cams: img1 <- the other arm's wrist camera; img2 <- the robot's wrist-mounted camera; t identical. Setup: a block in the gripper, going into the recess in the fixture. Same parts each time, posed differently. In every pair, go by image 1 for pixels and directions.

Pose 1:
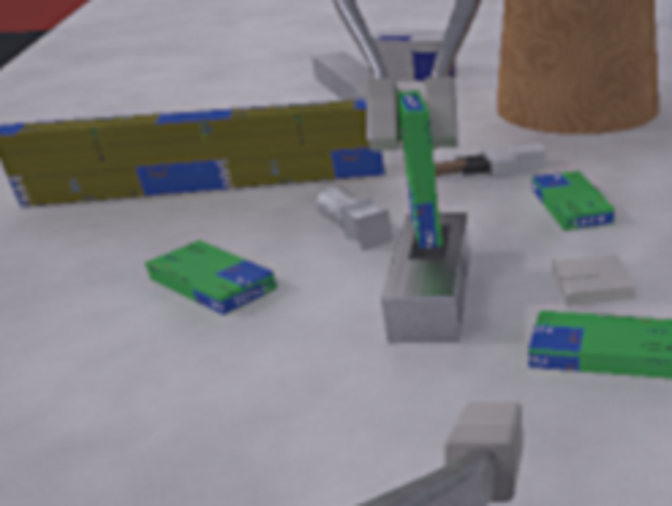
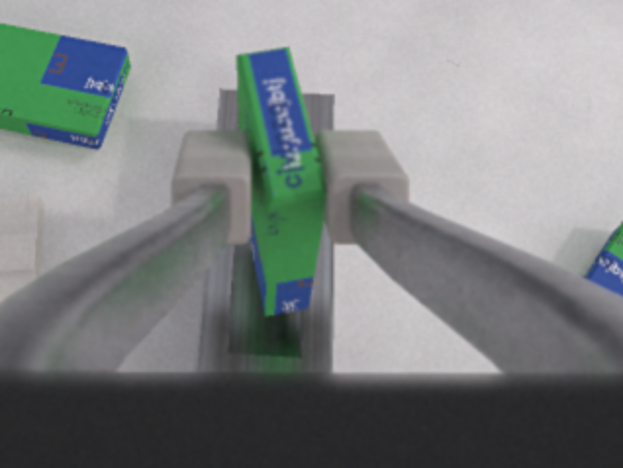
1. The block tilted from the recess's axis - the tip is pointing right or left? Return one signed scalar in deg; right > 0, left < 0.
0
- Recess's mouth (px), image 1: (430, 241)
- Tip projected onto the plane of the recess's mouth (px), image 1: (427, 245)

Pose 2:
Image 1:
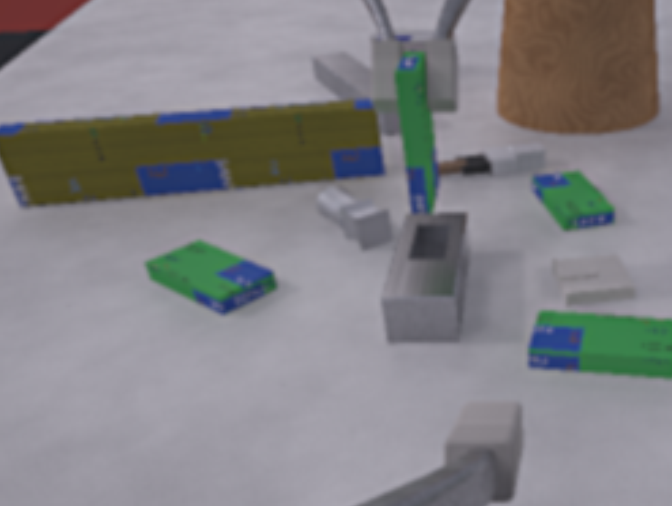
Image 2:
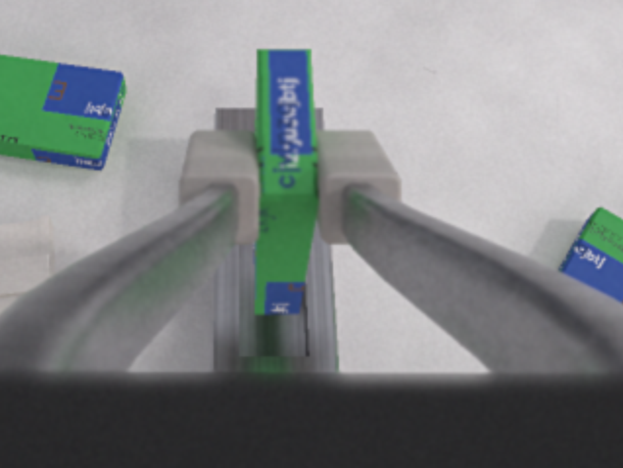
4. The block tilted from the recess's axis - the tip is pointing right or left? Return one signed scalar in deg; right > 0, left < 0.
0
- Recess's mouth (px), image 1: (430, 241)
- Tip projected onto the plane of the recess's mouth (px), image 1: (430, 241)

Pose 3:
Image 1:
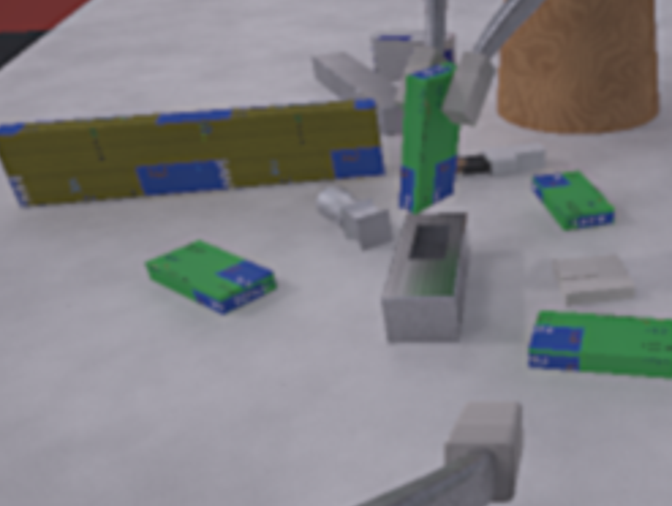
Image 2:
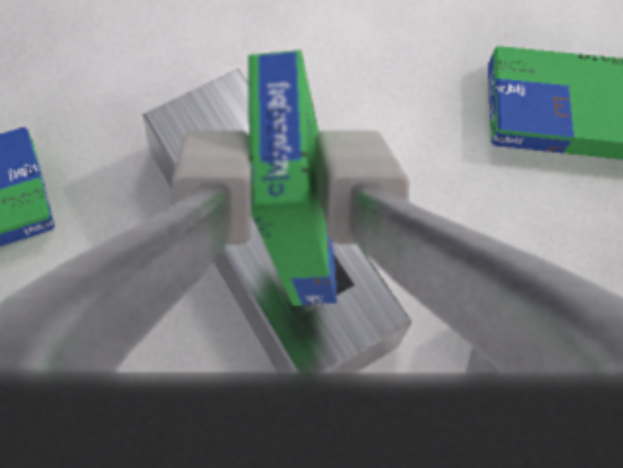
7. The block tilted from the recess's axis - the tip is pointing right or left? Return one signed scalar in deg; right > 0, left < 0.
-10
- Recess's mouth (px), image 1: (430, 241)
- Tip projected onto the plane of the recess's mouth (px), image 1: (430, 233)

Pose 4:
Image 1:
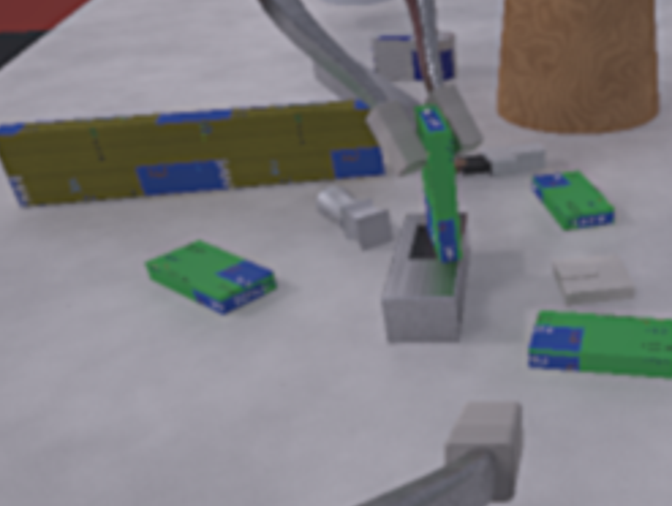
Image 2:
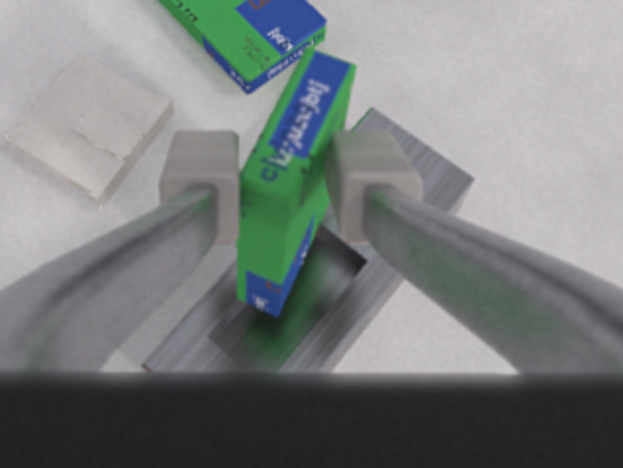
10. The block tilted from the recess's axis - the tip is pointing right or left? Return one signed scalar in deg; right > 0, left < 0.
0
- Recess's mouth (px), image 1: (430, 241)
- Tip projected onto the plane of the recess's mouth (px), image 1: (445, 248)

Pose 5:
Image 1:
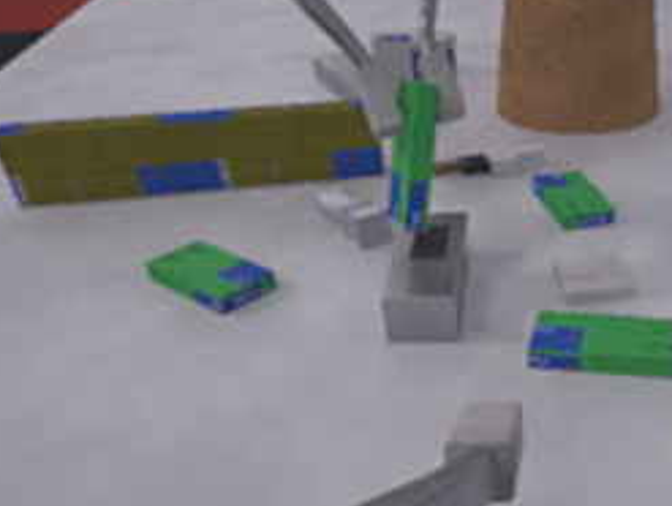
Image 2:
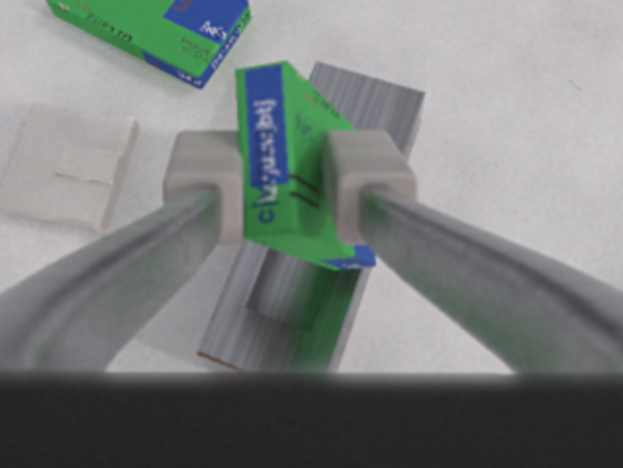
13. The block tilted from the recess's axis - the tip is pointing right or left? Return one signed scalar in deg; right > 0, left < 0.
-12
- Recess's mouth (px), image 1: (430, 241)
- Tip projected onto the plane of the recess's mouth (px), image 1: (410, 251)
